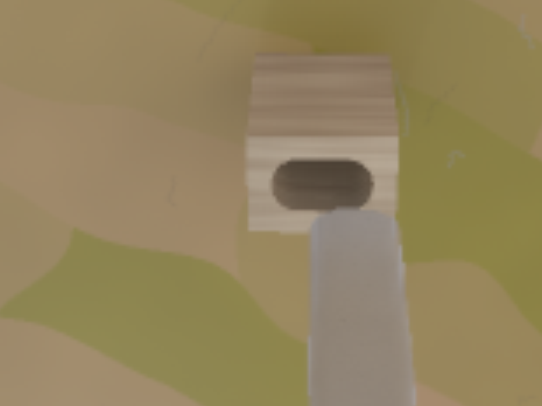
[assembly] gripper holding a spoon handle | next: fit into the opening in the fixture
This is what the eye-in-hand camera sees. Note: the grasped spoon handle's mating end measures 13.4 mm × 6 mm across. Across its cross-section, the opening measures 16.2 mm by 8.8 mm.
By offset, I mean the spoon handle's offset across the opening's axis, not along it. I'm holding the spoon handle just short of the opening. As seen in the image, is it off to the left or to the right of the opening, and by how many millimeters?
To the right, 5 mm

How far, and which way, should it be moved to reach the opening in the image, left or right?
5 mm left
